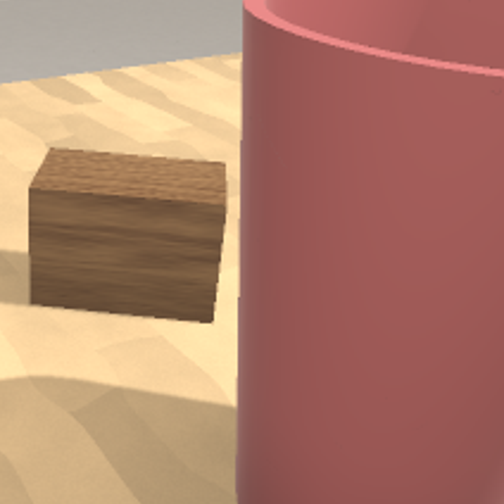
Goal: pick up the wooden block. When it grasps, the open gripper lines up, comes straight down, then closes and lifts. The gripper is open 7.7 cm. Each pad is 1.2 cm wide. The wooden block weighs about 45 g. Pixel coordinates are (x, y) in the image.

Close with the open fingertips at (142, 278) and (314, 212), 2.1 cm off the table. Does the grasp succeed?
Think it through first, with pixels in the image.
Way in: clear.
The fingers overlap it by 2.0 cm from their tips.
They meet a corner or a slope.
That's too steep for friction to hold.
Answer: No
